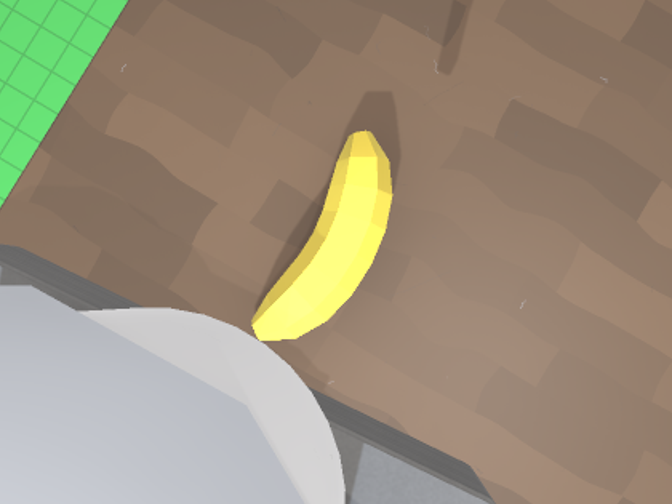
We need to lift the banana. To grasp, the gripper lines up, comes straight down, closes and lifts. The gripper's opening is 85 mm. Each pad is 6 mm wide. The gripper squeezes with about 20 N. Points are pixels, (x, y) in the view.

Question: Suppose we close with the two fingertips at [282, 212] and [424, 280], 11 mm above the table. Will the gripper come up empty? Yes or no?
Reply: No
